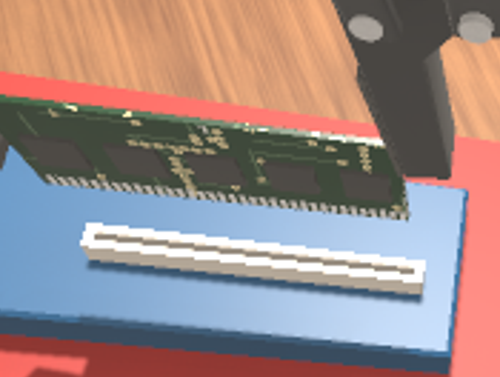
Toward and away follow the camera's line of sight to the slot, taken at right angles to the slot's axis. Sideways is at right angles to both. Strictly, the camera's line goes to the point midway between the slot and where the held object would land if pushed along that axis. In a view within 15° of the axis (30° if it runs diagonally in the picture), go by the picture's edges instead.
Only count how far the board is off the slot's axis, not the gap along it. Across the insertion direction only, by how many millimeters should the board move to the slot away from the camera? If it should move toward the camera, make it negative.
+3.2 mm
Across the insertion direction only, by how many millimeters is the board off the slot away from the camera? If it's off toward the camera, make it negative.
-3.2 mm
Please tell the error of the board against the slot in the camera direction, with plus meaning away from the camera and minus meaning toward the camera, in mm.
-3.2 mm
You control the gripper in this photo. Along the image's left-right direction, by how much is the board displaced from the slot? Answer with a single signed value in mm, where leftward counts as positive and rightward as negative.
+1.7 mm
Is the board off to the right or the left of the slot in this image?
The left
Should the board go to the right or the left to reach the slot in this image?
The right
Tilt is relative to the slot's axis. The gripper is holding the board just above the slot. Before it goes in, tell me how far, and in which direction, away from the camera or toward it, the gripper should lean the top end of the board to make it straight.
6 degrees, away from the camera
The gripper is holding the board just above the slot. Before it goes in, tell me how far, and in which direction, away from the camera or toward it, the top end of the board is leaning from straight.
6 degrees, toward the camera
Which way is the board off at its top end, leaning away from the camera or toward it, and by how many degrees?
Toward the camera, 6°
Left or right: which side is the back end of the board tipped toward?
Left
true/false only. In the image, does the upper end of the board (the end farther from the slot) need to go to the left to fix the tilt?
false
